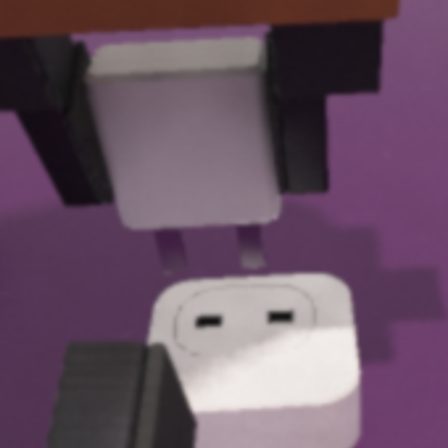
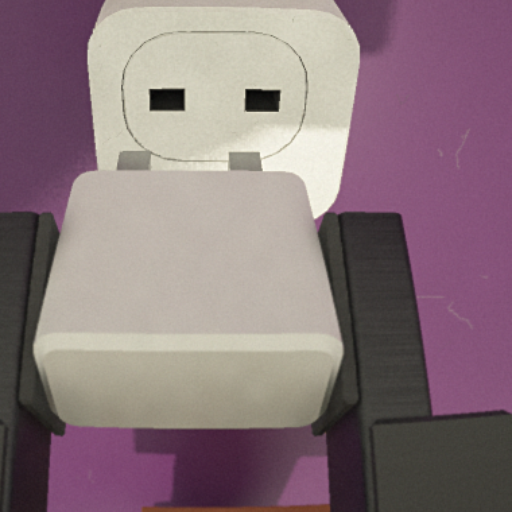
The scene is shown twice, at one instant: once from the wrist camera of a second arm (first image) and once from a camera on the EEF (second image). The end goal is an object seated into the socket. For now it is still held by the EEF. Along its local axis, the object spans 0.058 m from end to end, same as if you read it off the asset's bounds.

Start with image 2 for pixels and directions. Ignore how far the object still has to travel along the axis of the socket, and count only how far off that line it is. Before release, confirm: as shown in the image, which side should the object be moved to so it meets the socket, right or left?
Right

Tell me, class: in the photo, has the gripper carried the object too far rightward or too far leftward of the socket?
It has carried it too far leftward.

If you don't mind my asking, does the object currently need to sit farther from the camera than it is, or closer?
closer
